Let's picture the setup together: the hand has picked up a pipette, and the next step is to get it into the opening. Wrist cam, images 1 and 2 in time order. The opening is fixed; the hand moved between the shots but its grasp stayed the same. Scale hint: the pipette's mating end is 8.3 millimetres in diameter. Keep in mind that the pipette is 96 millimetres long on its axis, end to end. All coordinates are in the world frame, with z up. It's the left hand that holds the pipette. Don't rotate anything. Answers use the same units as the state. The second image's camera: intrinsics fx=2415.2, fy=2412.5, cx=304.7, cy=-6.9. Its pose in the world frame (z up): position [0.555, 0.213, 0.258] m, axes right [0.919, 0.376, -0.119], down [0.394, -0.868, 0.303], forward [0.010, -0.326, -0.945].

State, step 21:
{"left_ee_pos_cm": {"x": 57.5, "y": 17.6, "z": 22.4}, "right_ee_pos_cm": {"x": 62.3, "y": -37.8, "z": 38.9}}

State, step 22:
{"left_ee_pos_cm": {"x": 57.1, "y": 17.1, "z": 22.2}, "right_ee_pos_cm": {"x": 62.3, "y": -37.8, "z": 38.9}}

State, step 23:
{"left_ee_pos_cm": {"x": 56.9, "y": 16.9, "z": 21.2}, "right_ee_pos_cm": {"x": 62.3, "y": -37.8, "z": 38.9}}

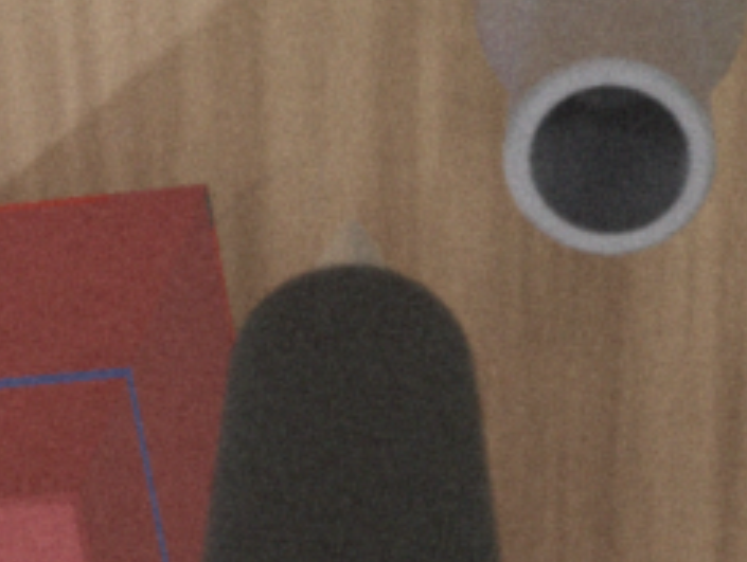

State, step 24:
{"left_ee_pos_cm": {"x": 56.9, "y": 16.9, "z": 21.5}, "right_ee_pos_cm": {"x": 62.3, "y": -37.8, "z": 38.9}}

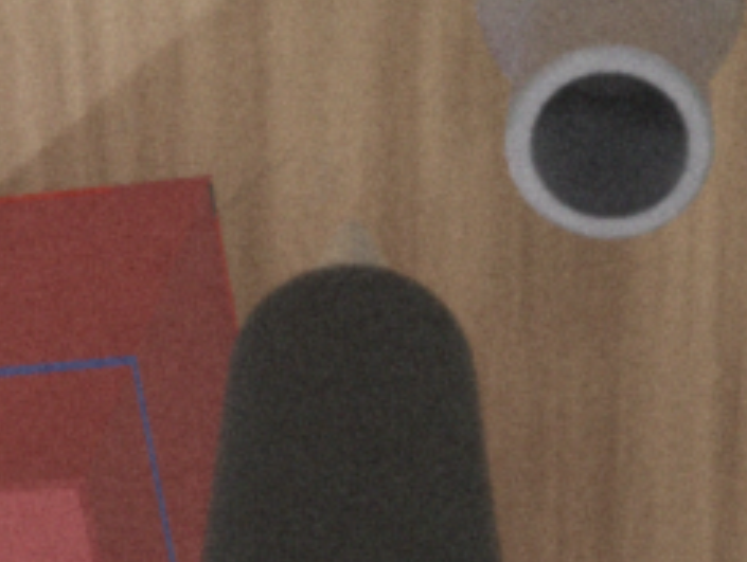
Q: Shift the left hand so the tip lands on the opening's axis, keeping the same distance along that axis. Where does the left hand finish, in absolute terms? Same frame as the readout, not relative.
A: {"x": 58.2, "y": 17.5, "z": 21.5}
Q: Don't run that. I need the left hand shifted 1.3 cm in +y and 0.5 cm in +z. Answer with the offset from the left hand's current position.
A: {"x": 0.0, "y": 1.3, "z": 0.5}
